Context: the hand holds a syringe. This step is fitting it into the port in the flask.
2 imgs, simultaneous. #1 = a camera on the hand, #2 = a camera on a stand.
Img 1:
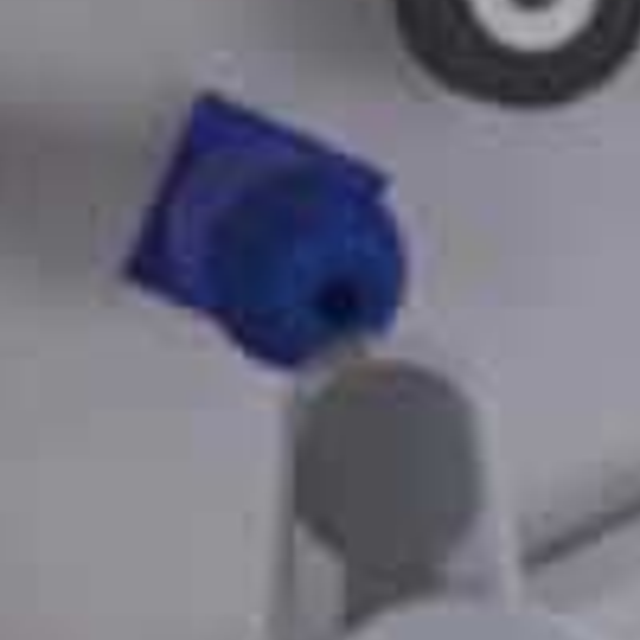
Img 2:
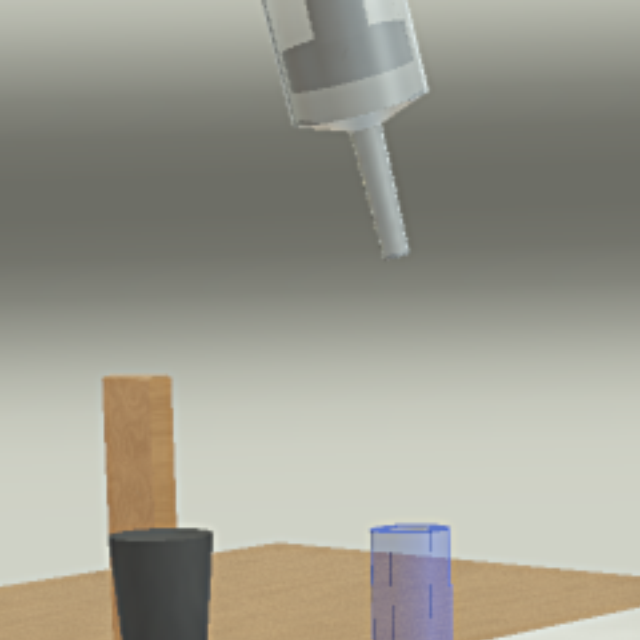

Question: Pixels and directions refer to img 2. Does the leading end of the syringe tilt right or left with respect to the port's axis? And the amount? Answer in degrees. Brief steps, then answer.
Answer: Leading end at (396, 255)
30 mm back along its center line: (349, 65)
If it were straight, that would be at (392, 58)
The difference has a component of 42.2 px left
At about 6.53 px/mm, that's 42.2 / 6.53 = 6.5 mm
Its rear end leans asin(6.5 / 30) = 13° that way, so its leading end points right
Answer: right, 13°
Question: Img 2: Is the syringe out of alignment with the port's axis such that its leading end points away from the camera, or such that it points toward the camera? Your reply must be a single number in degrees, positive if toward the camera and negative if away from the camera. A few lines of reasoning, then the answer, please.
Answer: If it were straight, the syringe would be seen about 89° from end-on
It's seen about 81° from end-on
Its rear end leans 89 - 81 = 8° toward the camera, so its leading end points away from the camera
Answer: -8
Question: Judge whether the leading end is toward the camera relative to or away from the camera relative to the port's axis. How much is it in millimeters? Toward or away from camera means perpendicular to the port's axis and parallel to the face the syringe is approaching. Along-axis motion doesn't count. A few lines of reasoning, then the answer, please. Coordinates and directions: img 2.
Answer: Leading end at (396, 255), port at (410, 528)
Gap along the axis ≈ 42.8 mm
Pushed straight in, it lands at (402, 527)
Its miss has a component of 1.0 px away from the camera
Scale that way ≈ 0.76 px/mm
Offset = 1.0 / 0.76 = 1.3 mm
Answer: away, 1.3 mm
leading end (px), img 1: (383, 345)
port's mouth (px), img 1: (339, 300)
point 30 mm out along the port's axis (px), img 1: (378, 334)
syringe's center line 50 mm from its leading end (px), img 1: (392, 554)
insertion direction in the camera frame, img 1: [-0.16, -0.23, 0.96]
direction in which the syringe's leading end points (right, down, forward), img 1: [-0.01, -0.44, 0.90]
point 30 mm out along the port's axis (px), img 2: (405, 338)
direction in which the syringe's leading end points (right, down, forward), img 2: [0.25, 0.92, 0.30]
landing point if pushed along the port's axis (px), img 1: (327, 295)
